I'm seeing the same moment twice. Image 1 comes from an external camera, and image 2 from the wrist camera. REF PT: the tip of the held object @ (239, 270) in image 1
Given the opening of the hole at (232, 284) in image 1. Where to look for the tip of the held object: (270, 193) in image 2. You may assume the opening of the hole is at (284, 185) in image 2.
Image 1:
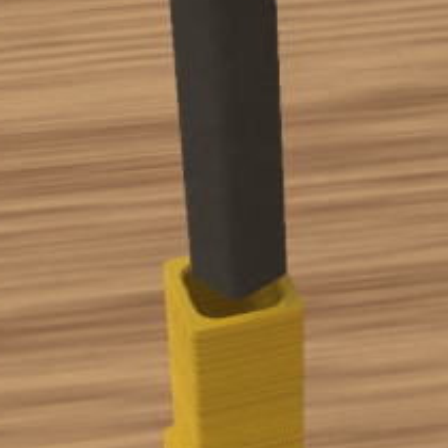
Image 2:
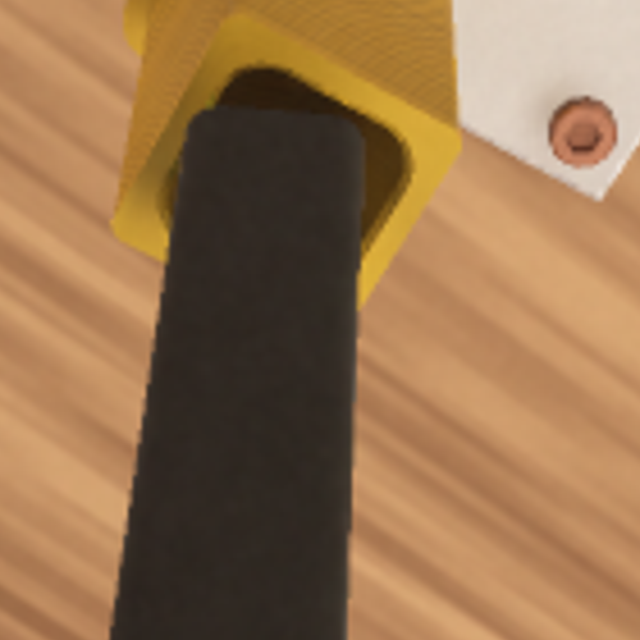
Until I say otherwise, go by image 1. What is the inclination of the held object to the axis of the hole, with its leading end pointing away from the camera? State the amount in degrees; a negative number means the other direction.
-2
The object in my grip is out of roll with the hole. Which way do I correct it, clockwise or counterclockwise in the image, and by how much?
Clockwise, by 25°.
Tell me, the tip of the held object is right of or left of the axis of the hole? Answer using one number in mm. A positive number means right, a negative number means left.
1.0
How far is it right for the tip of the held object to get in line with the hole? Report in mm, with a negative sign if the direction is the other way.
-1.0
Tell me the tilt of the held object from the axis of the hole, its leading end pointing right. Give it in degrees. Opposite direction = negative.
1
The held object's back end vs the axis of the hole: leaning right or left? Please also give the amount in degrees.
left, 1 degree
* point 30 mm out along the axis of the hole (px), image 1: (226, 119)
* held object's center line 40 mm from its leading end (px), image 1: (225, 36)
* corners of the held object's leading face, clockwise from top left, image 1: (184, 270), (242, 238), (293, 270), (235, 303)
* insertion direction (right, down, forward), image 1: [0.01, 0.79, 0.62]
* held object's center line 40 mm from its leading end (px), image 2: (239, 531)
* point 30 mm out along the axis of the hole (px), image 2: (271, 402)
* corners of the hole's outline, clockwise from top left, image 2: (244, 54), (422, 149), (322, 310), (150, 221)
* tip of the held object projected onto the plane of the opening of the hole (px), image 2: (271, 177)
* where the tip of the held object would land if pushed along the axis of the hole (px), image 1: (239, 283)
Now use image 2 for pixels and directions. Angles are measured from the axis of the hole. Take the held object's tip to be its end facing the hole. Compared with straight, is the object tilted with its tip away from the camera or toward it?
It's tilted with its tip toward the camera.
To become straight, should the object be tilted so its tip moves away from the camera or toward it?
It should be tilted so its tip moves away from the camera.
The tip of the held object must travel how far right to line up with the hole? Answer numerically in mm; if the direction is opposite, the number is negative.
0.9
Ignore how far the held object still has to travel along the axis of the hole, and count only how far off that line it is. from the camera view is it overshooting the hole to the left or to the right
to the left
